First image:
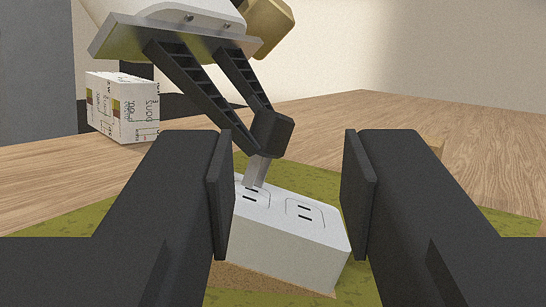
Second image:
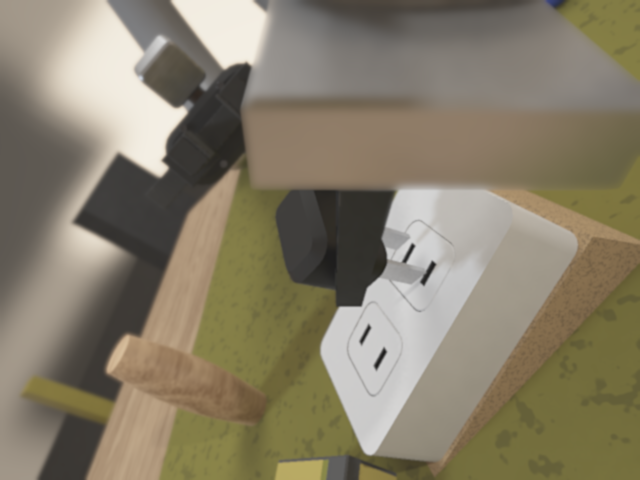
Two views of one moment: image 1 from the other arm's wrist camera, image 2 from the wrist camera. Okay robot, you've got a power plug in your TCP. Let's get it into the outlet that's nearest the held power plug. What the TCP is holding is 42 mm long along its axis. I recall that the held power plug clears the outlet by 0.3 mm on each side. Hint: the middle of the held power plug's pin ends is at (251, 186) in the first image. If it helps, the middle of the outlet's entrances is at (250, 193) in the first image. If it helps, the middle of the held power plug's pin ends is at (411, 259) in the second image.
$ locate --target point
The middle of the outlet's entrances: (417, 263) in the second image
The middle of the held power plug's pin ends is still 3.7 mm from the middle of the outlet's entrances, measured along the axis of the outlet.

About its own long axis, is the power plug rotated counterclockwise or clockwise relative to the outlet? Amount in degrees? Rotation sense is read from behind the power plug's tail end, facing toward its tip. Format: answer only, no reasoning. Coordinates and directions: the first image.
25° clockwise
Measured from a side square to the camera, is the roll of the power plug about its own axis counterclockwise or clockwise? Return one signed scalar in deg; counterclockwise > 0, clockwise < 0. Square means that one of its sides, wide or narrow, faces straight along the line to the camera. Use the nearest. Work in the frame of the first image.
-23
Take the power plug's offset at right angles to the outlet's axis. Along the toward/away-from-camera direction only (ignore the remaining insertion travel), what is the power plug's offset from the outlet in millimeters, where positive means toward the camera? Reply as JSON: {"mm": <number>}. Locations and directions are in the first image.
{"mm": -1.0}
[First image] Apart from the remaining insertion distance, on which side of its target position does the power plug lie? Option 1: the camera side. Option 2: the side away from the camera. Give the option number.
2
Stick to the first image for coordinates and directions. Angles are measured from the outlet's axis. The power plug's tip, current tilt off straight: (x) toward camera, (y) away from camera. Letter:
x
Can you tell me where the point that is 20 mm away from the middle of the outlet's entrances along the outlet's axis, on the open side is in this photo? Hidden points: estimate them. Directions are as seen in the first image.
(262, 160)
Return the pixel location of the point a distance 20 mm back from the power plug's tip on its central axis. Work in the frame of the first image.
(264, 151)
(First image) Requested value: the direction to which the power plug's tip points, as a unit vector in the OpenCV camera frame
[-0.34, 0.94, 0.09]
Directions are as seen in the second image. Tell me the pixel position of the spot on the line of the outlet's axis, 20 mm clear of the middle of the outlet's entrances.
(362, 244)
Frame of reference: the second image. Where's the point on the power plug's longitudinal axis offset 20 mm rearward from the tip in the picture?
(359, 245)
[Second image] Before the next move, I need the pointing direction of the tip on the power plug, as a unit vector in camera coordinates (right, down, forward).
[0.80, 0.21, 0.56]
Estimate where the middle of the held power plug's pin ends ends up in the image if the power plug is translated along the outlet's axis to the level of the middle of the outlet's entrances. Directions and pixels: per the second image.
(420, 262)
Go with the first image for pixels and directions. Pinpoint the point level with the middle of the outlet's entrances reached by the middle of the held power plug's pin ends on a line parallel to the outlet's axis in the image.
(249, 192)
